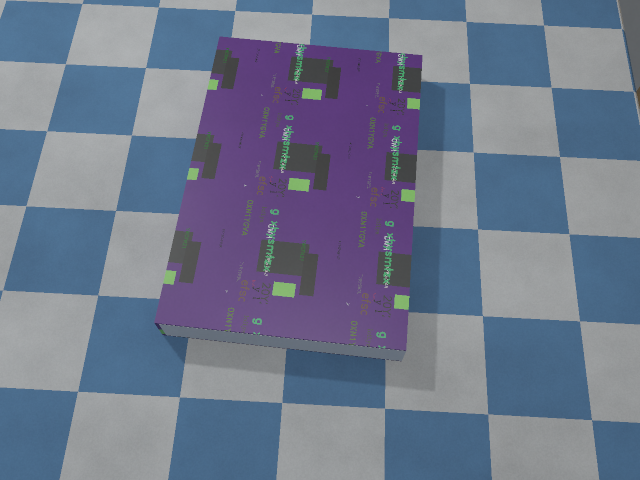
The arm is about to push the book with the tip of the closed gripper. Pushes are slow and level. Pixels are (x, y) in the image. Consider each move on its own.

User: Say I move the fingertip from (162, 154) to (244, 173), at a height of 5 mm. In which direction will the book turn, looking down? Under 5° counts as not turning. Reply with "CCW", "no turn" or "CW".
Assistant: no turn

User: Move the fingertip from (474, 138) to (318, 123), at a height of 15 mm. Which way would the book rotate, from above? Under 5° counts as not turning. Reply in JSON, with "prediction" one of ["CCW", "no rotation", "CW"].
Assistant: {"prediction": "CCW"}

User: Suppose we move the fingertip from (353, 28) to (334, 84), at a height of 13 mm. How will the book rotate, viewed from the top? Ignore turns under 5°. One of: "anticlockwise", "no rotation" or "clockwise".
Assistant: no rotation

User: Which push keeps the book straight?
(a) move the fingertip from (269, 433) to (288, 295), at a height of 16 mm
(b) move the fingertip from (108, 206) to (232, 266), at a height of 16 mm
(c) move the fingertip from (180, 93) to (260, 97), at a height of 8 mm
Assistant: (a)

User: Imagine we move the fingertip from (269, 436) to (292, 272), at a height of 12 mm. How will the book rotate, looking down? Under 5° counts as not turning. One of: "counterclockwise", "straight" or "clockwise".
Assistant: straight
